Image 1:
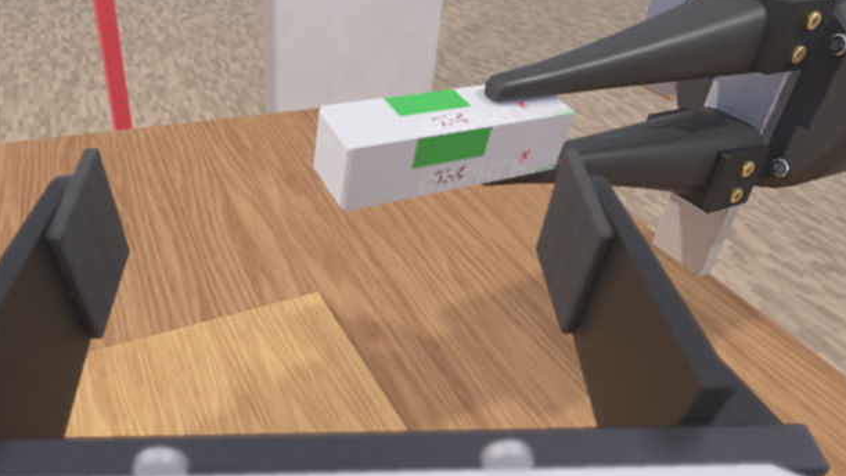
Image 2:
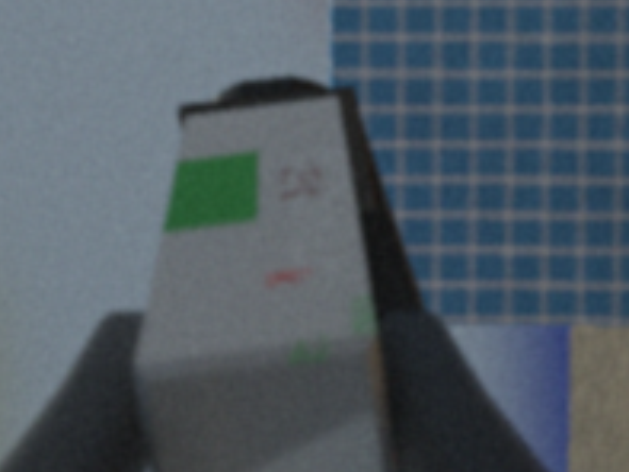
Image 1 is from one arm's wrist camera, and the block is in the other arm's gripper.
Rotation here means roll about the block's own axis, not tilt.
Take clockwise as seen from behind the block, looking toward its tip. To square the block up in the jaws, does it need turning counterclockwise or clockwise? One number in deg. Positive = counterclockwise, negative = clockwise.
-8
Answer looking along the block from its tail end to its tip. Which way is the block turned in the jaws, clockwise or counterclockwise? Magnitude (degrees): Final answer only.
8 degrees counterclockwise
